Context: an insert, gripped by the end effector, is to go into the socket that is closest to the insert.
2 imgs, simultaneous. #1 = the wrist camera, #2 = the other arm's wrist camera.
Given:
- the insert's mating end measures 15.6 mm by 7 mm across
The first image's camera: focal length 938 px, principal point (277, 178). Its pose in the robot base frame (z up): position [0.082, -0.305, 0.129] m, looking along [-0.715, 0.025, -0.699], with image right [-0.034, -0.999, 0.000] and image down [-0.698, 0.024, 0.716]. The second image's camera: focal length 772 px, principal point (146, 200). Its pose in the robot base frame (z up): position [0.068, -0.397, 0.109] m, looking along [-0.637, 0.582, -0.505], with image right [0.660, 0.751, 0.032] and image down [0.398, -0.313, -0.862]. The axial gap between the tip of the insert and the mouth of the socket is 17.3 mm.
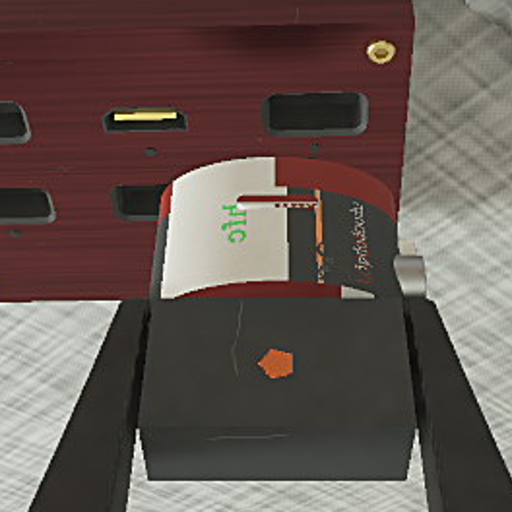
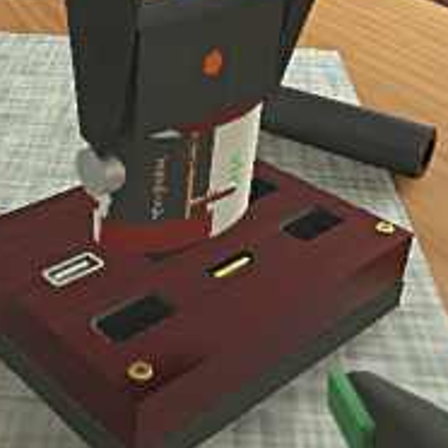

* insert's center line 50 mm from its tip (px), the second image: (190, 12)
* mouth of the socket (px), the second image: (135, 315)
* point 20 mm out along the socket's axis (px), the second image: (137, 238)
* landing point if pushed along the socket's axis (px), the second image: (167, 310)
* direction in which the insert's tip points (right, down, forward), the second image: [-0.05, 0.85, 0.52]
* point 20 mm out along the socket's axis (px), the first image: (318, 195)
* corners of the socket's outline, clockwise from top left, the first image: (265, 97), (363, 95), (362, 131), (267, 134)

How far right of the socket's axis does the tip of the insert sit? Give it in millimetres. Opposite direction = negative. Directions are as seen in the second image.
7.1
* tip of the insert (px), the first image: (277, 171)
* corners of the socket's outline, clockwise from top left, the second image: (91, 321), (151, 290), (178, 309), (117, 342)

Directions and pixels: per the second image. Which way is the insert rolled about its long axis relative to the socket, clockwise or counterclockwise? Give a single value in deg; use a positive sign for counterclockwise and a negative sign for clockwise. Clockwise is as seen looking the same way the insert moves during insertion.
-2

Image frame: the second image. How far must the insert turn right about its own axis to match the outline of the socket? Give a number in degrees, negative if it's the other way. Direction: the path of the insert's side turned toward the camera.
2

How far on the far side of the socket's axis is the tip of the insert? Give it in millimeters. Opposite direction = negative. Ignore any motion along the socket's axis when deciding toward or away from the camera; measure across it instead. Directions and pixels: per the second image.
2.2

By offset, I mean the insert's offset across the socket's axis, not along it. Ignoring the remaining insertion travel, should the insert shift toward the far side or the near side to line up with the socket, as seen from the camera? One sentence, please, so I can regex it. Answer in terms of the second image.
It should shift toward the near side.
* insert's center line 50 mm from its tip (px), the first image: (277, 440)
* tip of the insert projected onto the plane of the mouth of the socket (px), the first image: (277, 102)

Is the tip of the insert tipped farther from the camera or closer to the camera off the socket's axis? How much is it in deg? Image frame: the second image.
farther, 1°
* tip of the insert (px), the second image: (171, 245)
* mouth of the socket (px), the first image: (314, 115)
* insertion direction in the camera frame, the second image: [-0.03, 0.86, 0.51]
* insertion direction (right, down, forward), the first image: [0.00, -0.72, 0.70]

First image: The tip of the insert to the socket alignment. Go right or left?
right

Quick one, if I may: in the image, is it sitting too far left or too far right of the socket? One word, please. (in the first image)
left
